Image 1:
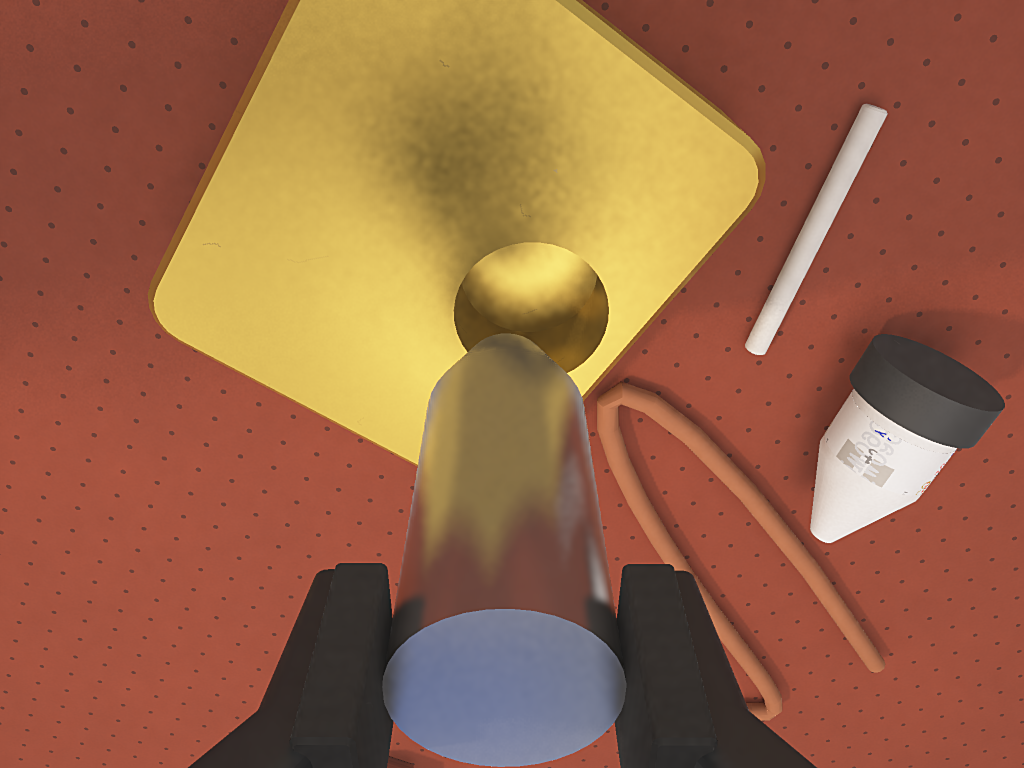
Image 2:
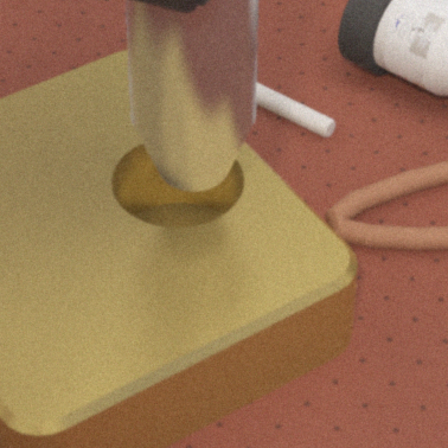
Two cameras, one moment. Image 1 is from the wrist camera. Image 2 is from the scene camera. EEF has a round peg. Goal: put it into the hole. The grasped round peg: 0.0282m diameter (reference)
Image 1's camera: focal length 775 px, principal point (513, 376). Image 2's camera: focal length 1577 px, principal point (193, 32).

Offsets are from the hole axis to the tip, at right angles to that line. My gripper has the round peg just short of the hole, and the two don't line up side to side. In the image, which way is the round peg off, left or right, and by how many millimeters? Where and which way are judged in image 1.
Left, 5 mm

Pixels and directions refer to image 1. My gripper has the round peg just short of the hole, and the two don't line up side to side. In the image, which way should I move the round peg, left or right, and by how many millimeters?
Right, 5 mm

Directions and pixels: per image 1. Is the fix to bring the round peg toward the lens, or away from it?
Toward the lens, 6 mm.

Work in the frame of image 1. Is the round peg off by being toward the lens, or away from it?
Away from the lens, 6 mm.
